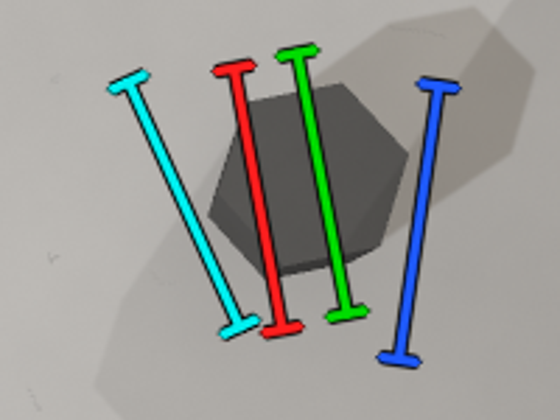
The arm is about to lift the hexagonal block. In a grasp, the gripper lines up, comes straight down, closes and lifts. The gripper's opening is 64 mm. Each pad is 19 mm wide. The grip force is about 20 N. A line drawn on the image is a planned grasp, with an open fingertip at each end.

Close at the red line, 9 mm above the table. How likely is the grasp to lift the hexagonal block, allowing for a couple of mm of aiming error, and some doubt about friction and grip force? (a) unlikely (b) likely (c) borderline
b
